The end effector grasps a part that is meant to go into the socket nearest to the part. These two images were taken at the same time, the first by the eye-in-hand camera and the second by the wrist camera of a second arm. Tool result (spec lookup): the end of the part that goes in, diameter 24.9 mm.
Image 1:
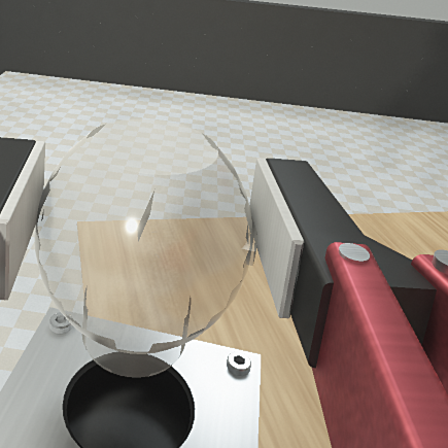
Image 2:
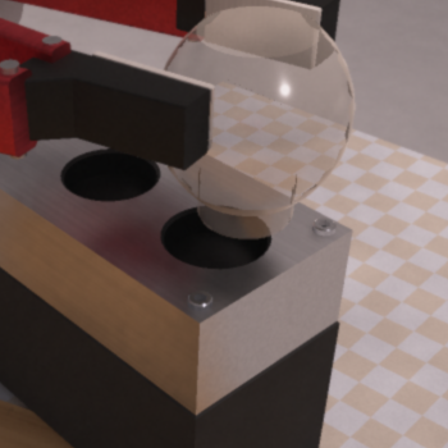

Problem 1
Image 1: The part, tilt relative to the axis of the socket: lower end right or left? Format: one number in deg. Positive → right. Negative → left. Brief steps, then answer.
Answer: Lower end at [134, 336]
50 mm back along its center line: [152, 144]
If it were straight, that would be at [152, 144]
The difference has a component of 0.0 px left
At about 4.67 px/mm, that's 0.0 / 4.67 = 0.0 mm
Its tail end leans asin(0.0 / 50) = 0° that way
So: 0

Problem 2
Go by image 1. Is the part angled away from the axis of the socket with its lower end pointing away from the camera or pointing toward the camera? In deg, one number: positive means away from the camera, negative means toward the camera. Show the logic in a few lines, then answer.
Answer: Lower end at [134, 336]
50 mm back along its center line: [152, 144]
If it were straight, that would be at [152, 144]
The difference has a component of 0.0 px toward the camera
At about 1.9 px/mm, that's 0.0 / 1.9 = 0.0 mm
Its tail end leans asin(0.0 / 50) = 0° that way
So: 0

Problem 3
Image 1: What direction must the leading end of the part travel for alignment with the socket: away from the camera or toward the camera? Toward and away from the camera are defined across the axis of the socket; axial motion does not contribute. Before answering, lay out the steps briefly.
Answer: Image 1: lower end at [134, 336], socket at [129, 402]
Image 2: lower end at [244, 213], socket at [215, 235]
Let g be the gap along the axis, d the offset away from image 1's camera, and s the offset to the right in image 1
s ≈ -0.4 mm
In image 1 it looks 13.4 mm out along the axis: 0.68 g + 0.74 d = 13.4
In image 2 it looks 6.3 mm out along the axis: 0.82 g - 0.31 d - 0.48 s = 6.3
Solving: g = 10.6 mm, d = 8.4 mm
So: toward
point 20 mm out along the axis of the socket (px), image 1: [136, 330]
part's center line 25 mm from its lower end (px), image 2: [251, 128]
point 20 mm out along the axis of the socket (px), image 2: [219, 173]
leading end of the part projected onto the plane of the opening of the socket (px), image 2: [242, 245]
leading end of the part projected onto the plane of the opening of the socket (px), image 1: [130, 372]
